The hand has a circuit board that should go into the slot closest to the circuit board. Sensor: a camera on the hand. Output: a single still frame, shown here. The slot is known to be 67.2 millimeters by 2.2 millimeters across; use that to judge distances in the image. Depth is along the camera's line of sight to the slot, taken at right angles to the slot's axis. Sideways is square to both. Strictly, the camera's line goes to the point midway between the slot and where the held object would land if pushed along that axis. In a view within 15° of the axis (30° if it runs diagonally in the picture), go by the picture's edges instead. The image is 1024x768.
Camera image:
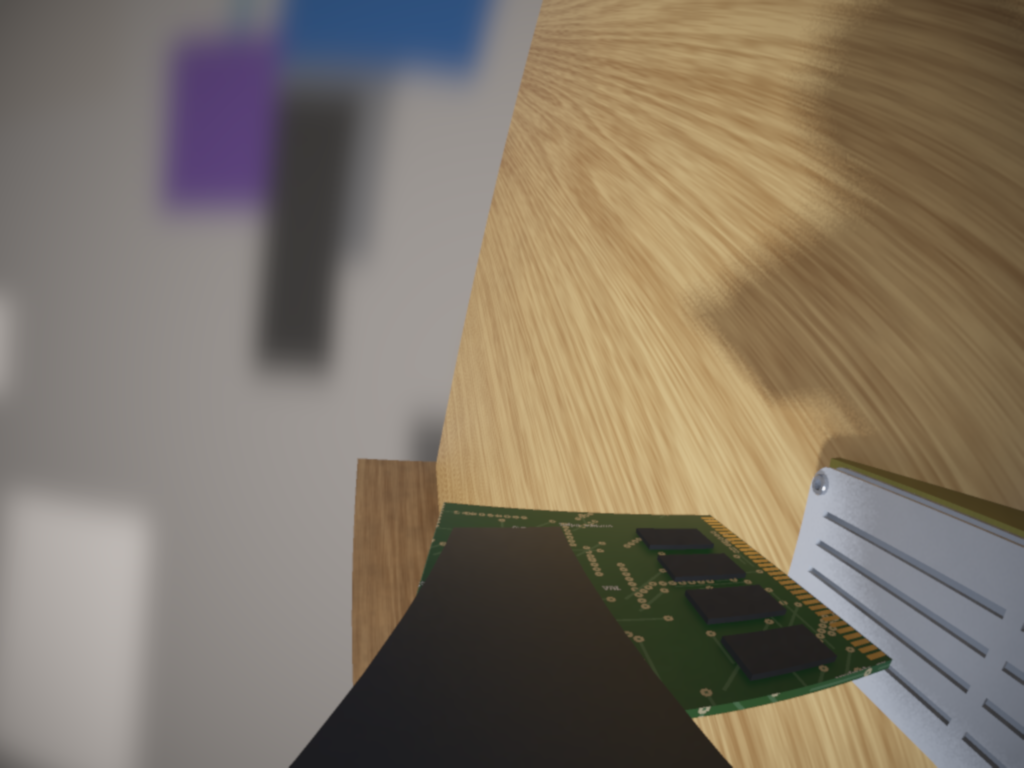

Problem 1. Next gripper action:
It's lined up and straight, so slide it straight in.
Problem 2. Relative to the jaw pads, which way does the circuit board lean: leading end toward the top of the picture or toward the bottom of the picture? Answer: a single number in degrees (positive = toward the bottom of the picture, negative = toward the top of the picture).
5.7
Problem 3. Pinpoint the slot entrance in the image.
(901, 556)
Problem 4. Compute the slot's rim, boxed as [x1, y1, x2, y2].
[823, 510, 1004, 618]
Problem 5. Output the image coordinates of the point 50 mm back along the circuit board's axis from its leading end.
(526, 579)
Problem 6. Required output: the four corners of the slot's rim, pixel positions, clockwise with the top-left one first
(825, 510), (1004, 608), (999, 618), (823, 517)
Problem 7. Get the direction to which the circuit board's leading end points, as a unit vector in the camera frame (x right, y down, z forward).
[1.00, 0.09, 0.04]
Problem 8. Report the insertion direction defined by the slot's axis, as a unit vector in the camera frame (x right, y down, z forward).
[1.00, 0.09, 0.03]
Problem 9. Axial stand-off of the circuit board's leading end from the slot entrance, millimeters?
39.6 mm
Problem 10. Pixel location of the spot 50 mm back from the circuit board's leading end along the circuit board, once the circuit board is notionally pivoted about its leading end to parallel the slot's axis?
(526, 578)
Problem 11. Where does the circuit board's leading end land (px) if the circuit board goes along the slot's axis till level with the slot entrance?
(902, 556)
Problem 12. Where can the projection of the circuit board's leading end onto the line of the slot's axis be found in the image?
(779, 573)
